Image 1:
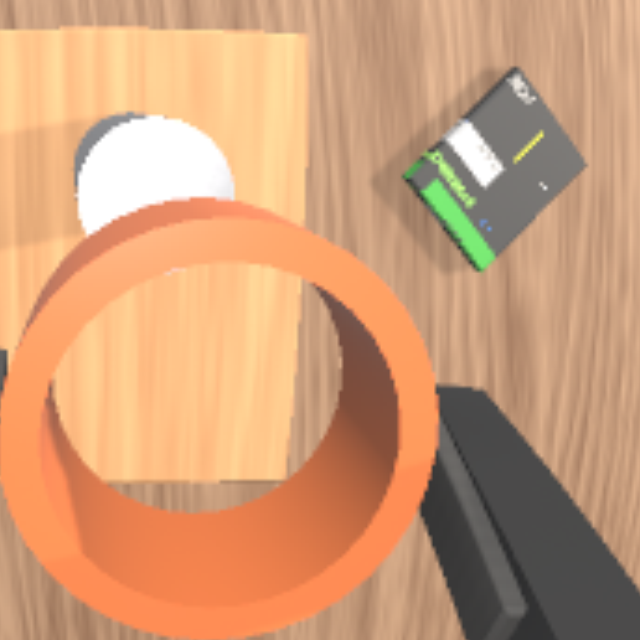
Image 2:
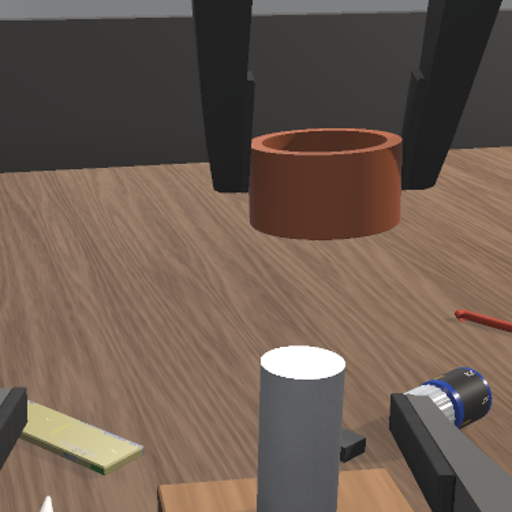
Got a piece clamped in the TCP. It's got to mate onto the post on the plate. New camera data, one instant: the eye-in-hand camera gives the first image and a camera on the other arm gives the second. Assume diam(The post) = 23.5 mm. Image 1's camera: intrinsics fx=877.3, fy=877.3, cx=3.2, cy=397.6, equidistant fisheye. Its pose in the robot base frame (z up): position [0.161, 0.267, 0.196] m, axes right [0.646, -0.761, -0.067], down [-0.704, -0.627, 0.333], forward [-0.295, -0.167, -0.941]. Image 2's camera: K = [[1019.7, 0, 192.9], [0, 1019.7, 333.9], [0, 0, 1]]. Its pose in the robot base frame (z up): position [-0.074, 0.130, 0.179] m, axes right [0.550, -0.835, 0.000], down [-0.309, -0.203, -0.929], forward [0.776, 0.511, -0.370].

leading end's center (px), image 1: (199,378)
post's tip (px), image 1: (156,196)
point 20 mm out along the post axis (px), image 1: (172,214)
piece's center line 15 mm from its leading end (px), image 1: (217,427)
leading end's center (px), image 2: (324,220)
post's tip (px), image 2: (302,362)
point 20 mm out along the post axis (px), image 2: (305,293)
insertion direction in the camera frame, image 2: [0.00, 0.93, 0.37]
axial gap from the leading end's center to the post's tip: 44.1 mm
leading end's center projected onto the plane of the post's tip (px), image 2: (316,382)
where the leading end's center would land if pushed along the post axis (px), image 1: (157,287)
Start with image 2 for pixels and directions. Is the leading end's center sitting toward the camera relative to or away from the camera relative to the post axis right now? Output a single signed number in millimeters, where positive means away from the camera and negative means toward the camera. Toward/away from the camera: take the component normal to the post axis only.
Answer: -13.2
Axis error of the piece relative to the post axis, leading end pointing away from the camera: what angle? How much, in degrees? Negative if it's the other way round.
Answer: -1
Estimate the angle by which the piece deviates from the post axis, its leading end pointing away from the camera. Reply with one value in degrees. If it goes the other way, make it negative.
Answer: -1
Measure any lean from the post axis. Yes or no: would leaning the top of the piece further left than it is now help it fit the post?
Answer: no
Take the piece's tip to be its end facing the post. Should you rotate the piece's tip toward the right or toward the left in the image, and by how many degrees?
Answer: Toward the left, 3°
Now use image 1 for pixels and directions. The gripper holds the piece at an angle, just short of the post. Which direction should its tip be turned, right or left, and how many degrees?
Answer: Left, 3 degrees
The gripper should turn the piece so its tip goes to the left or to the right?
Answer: So the tip goes to the left.
